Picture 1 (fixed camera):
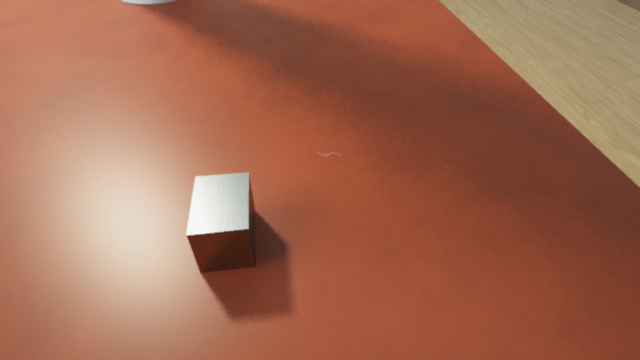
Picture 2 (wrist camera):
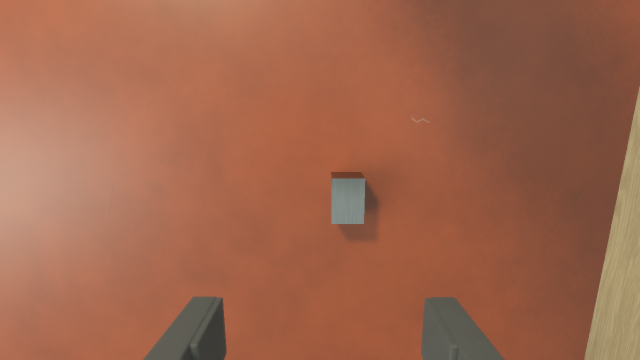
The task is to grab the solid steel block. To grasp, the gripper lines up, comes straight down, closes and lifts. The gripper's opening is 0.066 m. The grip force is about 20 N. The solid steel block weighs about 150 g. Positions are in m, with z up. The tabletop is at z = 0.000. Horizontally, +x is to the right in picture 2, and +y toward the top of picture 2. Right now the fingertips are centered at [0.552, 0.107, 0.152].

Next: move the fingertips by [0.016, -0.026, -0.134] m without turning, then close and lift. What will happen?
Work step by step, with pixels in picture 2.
Open fingertips: [301, 241] and [389, 242]
Their height above the table: 0.019 m
Way in: clear.
Between the pads: nothing. They close 0.006 m to the side of it.
Answer: The fingers miss it, and close on air.
